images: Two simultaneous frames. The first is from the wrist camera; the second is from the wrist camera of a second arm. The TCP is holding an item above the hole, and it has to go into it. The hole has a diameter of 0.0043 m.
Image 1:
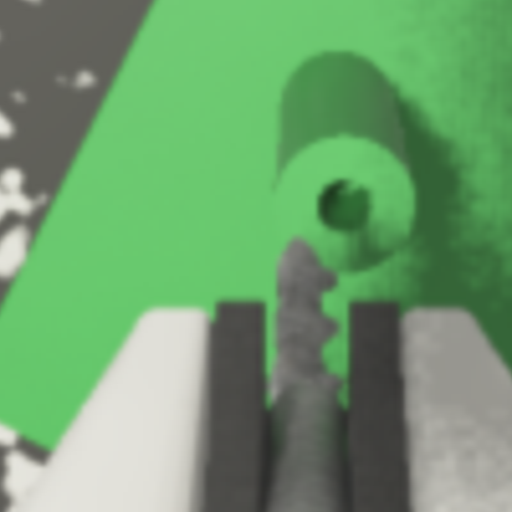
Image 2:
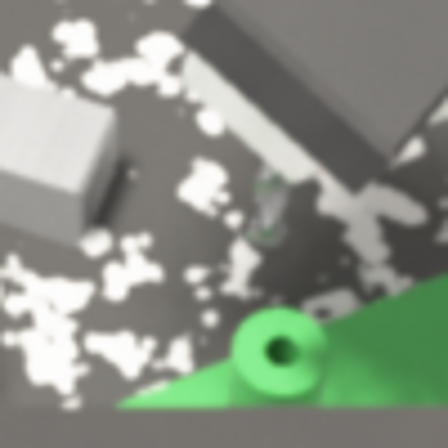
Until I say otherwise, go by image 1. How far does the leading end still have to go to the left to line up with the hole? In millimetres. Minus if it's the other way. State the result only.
-3
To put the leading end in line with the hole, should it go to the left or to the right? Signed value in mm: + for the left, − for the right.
-3
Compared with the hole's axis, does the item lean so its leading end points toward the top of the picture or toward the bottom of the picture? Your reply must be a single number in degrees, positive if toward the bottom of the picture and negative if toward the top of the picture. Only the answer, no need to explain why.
0
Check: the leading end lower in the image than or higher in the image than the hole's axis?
Higher
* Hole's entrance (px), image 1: (344, 206)
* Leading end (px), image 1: (307, 264)
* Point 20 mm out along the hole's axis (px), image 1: (349, 279)
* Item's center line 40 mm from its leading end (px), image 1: (307, 503)
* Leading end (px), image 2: (263, 237)
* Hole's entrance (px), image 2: (281, 351)
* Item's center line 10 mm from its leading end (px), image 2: (270, 186)
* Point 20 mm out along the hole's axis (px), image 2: (296, 261)
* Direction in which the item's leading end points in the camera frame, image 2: [0.01, 0.54, 0.84]
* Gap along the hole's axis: 26 mm
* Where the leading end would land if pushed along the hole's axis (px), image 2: (247, 355)
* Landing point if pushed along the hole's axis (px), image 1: (307, 172)
